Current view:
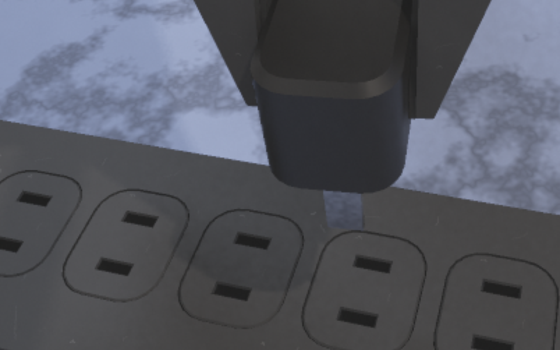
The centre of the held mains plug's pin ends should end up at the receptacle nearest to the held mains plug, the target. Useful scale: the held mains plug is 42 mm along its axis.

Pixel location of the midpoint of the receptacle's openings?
[365, 289]

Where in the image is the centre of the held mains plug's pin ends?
[351, 198]

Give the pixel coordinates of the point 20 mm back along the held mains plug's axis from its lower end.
[344, 122]

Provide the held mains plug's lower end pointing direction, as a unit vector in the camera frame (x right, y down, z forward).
[0.06, 0.70, 0.71]

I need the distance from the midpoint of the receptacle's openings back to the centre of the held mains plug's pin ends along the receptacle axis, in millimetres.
28.2

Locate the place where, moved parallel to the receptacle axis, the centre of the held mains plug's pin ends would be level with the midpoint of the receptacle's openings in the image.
[359, 282]

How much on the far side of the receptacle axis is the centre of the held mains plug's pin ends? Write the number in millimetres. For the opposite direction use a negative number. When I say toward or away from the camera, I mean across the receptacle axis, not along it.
1.7

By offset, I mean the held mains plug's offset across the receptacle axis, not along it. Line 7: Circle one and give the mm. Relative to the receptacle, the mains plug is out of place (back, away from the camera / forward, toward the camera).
Back, away from the camera, 1.7 mm

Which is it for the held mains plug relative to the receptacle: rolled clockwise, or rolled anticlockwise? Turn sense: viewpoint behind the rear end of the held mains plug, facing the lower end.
Anticlockwise

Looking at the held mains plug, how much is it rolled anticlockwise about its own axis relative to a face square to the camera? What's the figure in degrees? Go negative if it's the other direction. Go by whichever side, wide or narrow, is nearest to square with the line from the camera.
-13

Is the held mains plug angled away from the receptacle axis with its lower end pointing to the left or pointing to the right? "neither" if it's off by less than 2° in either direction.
neither
